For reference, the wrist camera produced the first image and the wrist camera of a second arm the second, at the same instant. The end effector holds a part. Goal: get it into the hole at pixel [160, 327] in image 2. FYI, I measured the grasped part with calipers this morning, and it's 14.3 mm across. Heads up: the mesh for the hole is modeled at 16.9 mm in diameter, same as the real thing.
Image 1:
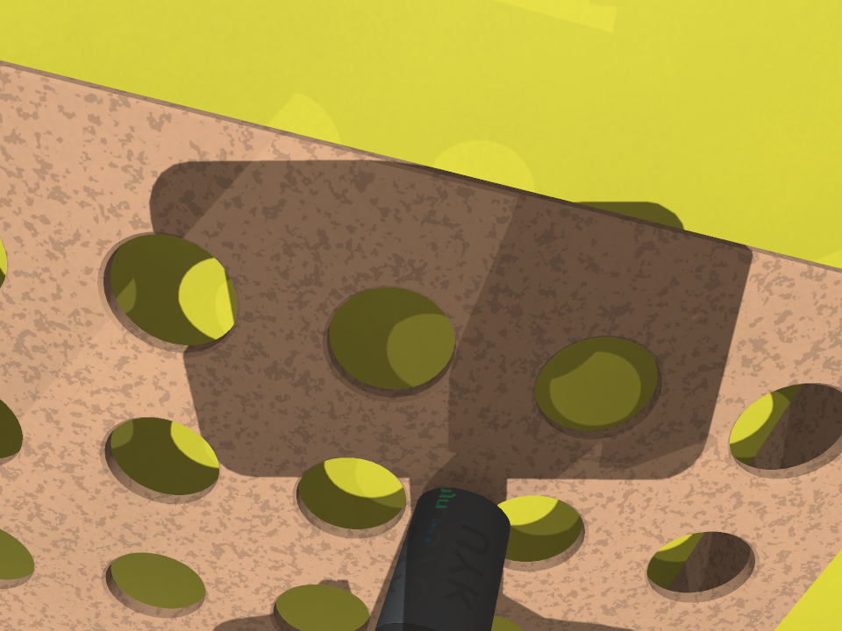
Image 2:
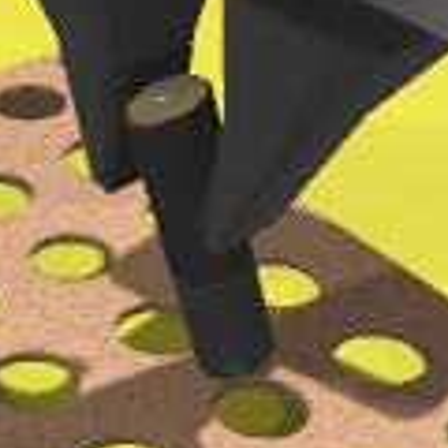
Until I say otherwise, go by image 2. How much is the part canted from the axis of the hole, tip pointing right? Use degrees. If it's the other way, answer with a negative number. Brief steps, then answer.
Tip at (236, 353)
50 mm back along its center line: (166, 98)
If it were straight, that would be at (274, 82)
The difference has a component of 105.8 px left
At about 6.51 px/mm, that's 105.8 / 6.51 = 16.3 mm
Its rear end leans asin(16.3 / 50) = 19° that way, so its tip points right
Answer: 19

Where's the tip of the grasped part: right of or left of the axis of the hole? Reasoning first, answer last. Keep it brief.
Tip at (236, 353), hole at (160, 327)
Gap along the axis ≈ 2.3 mm
Pushed straight in, it lands at (234, 364)
Its miss has a component of 78.0 px right
Scale that way ≈ 5.48 px/mm
Offset = 78.0 / 5.48 = 14.2 mm
Answer: Right

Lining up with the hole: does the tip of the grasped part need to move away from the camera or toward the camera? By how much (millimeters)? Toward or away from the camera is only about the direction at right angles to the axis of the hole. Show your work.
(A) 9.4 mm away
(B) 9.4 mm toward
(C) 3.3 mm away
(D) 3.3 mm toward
Image 2: tip at (236, 353), hole at (160, 327)
Image 1: tip at (463, 515), hole at (350, 502)
Let g be the gap along the axis, d the offset away from image 2's camera, and s the offset to the right in image 2
s ≈ 14.3 mm
In image 2 it looks -3.7 mm out along the axis: 0.83 g + 0.56 d - 0.02 s = -3.7
In image 1 it looks -0.6 mm out along the axis: 0.72 g - 0.5 d - 0.48 s = -0.6
Solving: g = 2.2 mm, d = -9.4 mm
Answer: A
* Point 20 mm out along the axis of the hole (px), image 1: (330, 622)
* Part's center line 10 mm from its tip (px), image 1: (446, 578)
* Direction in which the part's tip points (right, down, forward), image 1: [0.28, -0.64, 0.72]
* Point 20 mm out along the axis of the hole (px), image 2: (169, 230)
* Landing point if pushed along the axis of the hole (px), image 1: (462, 503)

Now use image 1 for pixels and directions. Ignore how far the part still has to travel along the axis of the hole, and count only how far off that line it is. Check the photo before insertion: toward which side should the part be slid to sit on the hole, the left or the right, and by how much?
The left, 17.0 mm

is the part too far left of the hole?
no

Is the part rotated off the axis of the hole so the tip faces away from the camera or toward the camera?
Toward

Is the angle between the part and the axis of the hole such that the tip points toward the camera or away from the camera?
Toward

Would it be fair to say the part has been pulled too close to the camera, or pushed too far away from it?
pulled

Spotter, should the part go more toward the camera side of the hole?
No
